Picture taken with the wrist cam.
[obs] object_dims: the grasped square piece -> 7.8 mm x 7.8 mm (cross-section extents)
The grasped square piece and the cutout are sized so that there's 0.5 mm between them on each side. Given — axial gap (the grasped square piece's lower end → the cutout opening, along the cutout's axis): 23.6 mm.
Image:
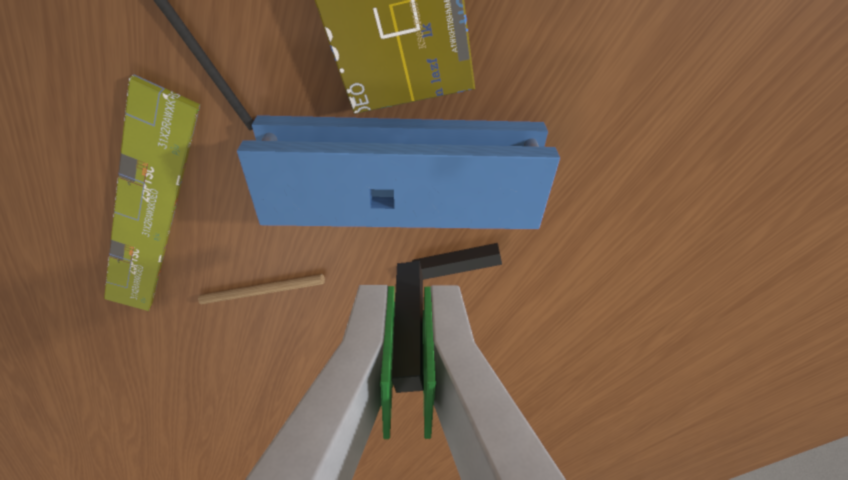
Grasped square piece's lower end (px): [410, 269]
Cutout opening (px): [382, 199]
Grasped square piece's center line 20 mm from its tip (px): [409, 314]
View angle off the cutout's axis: 38°
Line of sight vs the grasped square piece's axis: 45°
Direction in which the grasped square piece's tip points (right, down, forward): [-0.01, -0.65, 0.76]
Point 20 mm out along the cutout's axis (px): [378, 236]
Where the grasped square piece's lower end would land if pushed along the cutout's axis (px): [410, 224]
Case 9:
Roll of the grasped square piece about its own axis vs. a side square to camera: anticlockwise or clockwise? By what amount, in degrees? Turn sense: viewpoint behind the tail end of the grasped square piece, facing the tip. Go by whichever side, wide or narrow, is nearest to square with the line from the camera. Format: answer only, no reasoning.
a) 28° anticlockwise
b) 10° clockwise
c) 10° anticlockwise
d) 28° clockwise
c
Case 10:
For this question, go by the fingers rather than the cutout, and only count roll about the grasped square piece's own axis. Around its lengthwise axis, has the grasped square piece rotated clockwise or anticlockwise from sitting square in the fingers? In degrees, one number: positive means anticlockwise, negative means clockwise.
10
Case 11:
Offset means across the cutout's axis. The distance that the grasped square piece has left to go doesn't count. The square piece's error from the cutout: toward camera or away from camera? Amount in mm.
Away from camera, 11.6 mm.
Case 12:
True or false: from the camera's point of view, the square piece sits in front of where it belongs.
False
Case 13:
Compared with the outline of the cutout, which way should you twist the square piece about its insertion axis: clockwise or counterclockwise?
Twist it clockwise.
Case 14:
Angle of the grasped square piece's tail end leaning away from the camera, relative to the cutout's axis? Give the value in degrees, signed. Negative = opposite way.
-3
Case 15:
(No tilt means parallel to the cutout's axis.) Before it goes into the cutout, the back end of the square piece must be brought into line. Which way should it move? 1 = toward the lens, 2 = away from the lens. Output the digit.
2
